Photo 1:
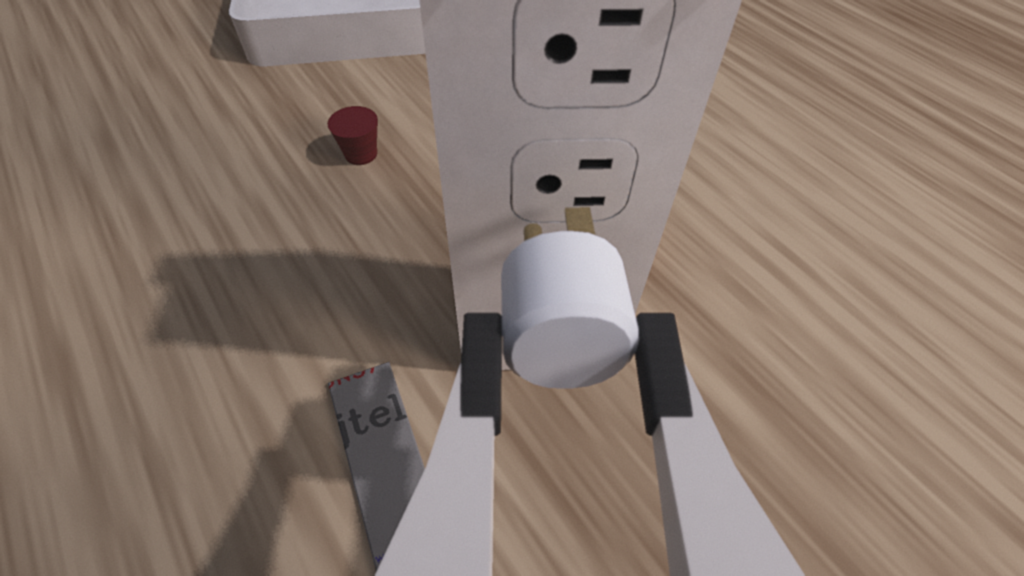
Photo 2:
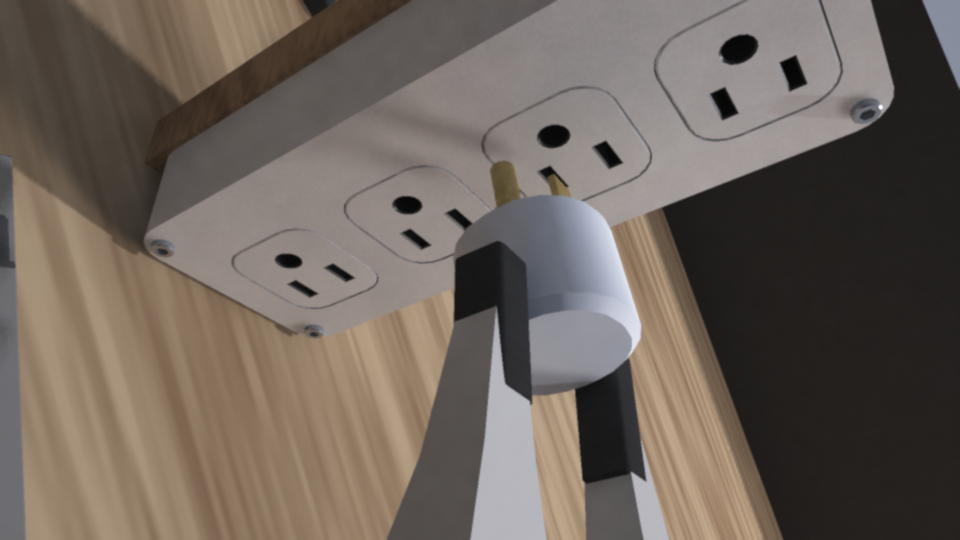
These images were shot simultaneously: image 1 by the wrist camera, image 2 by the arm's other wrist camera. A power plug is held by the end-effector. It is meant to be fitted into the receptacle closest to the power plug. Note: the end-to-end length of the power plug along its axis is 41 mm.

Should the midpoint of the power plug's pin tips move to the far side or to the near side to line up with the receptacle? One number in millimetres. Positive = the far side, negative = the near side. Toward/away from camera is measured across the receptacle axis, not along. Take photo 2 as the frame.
-0.7

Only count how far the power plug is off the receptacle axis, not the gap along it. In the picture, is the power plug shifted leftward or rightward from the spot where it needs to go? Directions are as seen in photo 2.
It's shifted leftward.

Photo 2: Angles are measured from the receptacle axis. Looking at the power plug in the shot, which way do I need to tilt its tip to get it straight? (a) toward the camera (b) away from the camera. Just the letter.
a

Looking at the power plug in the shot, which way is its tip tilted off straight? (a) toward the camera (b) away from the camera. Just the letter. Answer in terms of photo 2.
b
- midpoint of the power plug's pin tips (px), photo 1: (555, 228)
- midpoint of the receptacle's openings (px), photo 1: (572, 183)
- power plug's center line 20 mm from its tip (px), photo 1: (562, 284)
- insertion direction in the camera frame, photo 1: [-0.04, -0.81, 0.59]
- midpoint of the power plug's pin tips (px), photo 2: (518, 184)
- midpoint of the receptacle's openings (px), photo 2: (567, 153)
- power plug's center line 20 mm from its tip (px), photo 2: (534, 260)
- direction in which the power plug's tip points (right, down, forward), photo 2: [-0.12, -0.77, 0.62]
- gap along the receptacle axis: 6.2 mm
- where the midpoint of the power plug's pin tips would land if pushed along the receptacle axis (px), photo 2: (516, 161)
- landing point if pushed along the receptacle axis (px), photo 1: (553, 211)
